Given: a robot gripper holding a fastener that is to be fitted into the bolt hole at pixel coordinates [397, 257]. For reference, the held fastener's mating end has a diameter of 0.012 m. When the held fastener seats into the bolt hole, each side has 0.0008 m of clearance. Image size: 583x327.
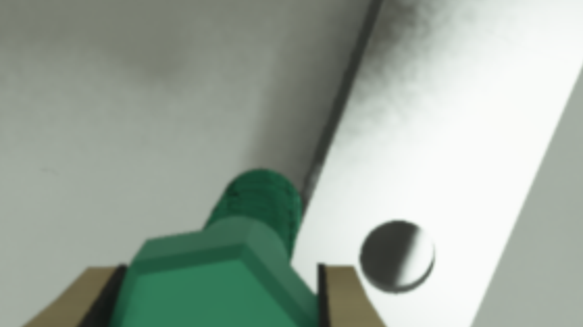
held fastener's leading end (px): (260, 208)
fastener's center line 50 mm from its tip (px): (225, 300)
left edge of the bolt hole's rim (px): (358, 256)
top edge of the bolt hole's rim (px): (399, 218)
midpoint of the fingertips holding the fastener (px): (222, 307)
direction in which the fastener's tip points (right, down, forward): [0.11, -0.34, 0.93]
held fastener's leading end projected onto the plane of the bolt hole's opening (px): (267, 168)
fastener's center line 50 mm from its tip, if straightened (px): (247, 287)
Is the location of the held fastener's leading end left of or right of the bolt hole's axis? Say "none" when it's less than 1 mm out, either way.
left
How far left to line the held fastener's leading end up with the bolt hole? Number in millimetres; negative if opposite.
-22.7
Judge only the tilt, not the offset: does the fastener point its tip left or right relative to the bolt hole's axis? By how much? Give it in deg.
right, 3°
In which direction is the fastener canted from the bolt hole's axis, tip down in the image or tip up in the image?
up
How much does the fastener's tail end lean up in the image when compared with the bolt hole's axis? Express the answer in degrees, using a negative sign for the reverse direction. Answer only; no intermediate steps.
-2
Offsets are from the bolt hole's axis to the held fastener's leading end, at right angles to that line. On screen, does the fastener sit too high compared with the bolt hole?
Yes
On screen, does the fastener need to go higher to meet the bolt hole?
No
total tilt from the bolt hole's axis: 3°
